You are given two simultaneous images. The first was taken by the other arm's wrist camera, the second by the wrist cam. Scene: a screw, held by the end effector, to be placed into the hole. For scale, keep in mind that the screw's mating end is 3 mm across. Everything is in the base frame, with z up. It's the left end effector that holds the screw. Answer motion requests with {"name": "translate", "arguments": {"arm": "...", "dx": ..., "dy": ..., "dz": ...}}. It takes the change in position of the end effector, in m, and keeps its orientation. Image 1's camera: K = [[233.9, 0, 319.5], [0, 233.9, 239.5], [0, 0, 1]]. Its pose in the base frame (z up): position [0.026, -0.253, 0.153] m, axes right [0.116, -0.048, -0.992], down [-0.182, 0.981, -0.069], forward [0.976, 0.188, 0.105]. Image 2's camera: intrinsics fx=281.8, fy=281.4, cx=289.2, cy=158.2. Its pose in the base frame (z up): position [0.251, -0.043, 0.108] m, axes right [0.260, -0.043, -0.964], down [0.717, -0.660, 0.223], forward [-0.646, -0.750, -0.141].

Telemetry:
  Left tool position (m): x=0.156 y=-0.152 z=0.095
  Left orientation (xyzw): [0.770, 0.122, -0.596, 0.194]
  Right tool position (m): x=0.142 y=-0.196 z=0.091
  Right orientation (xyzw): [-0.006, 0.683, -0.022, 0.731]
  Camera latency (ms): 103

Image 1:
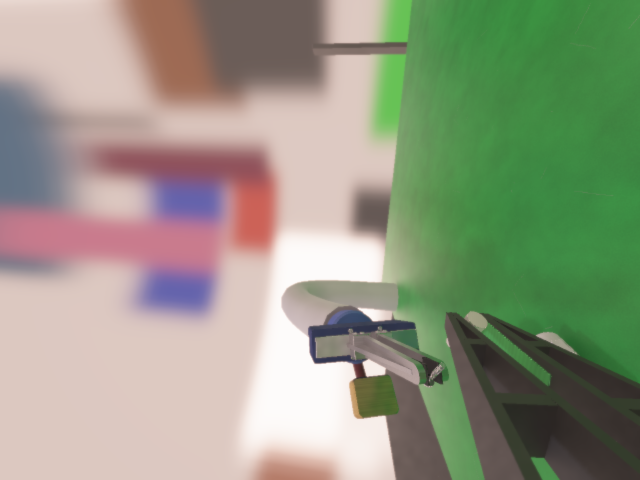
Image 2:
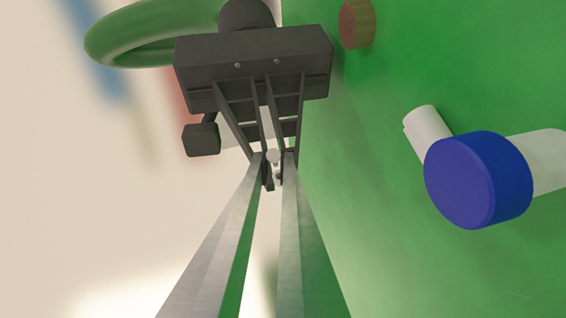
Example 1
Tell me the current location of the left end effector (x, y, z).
x=0.156 y=-0.152 z=0.095

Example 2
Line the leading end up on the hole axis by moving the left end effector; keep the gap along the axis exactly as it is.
{"name": "translate", "arguments": {"arm": "left", "dx": 0.004, "dy": -0.002, "dz": 0.000}}
